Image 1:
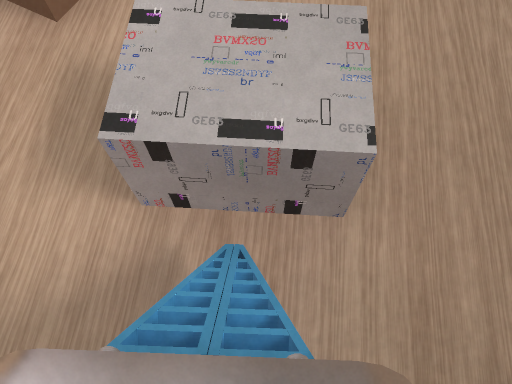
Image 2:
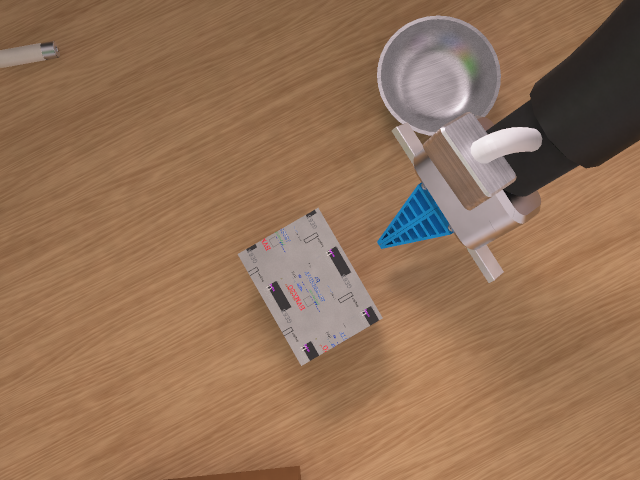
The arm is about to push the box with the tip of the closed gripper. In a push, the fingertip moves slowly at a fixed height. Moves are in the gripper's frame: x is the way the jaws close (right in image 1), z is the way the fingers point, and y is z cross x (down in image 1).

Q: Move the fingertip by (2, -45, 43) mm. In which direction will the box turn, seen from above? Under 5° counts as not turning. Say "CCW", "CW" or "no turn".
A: no turn

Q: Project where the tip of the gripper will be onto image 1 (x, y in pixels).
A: (247, 117)
